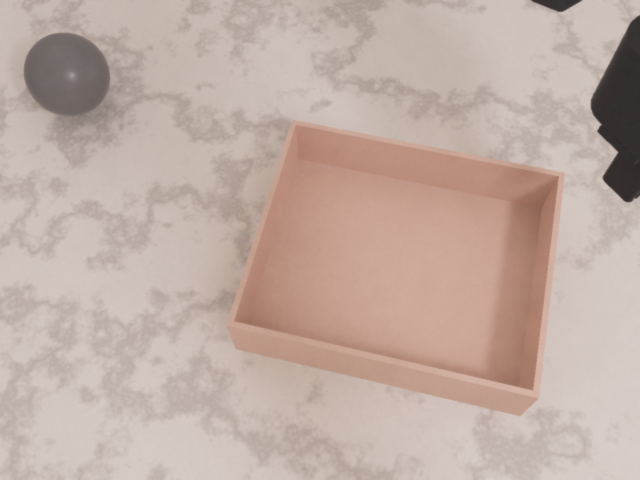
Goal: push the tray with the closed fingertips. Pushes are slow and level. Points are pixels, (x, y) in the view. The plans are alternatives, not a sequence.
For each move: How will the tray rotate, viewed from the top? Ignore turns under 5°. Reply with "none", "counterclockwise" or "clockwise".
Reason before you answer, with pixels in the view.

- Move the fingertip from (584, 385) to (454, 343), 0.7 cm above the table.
Center of mass: (399, 265)
Looking along the push, its line passes 4.1 cm left of the center of mass.
Pushing on the left turns it clockwise.
Answer: clockwise

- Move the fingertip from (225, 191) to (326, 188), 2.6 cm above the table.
Center of mass: (399, 265)
Looking along the push, its line passes 6.1 cm left of the center of mass.
Pushing on the left turns it clockwise.
Answer: clockwise
